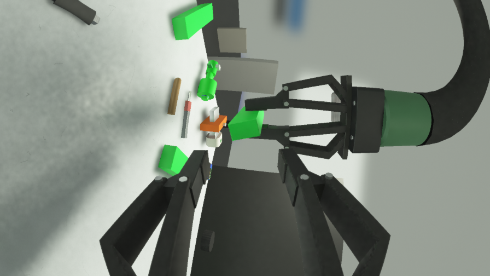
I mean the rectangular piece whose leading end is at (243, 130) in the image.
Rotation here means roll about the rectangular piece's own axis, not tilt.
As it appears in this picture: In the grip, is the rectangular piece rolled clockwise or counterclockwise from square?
Counterclockwise

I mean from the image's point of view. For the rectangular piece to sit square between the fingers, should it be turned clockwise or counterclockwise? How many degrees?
Clockwise, 9°

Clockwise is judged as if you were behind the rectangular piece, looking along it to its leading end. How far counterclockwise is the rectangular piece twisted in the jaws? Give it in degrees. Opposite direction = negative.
-9

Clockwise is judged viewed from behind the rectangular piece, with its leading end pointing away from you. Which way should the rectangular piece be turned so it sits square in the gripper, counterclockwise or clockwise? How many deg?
Counterclockwise, 9°
